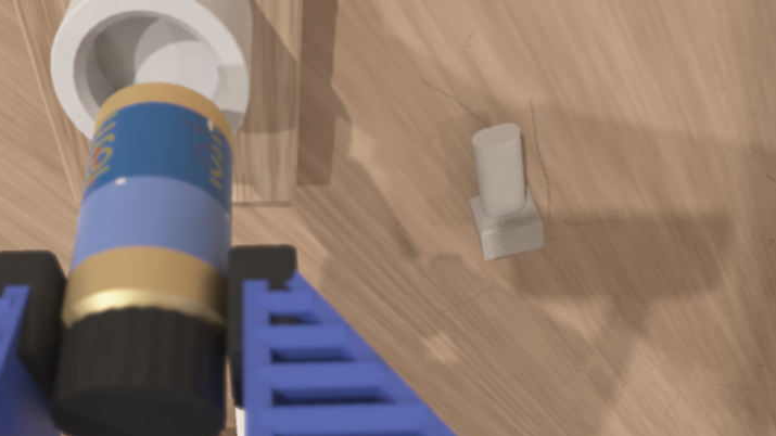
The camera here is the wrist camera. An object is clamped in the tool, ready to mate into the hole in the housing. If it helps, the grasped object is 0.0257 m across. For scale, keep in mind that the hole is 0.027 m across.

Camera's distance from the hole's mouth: 13.9 cm
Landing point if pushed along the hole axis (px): (171, 95)
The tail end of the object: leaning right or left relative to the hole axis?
Right
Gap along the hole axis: 12.7 mm
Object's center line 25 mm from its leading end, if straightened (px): (149, 218)
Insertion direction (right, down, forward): [0.00, -0.76, 0.65]
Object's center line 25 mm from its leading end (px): (156, 232)
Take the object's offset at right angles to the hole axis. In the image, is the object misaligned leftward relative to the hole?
No
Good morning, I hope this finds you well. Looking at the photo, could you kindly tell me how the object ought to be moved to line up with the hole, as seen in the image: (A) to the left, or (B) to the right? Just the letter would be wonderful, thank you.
A
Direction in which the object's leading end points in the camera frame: [-0.03, -0.84, 0.54]
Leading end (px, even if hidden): (165, 131)
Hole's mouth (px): (151, 87)
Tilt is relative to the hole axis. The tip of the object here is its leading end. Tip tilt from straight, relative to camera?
6.9° toward the camera.
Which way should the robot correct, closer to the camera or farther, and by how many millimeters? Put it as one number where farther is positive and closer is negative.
-0.6 mm
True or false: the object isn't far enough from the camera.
False
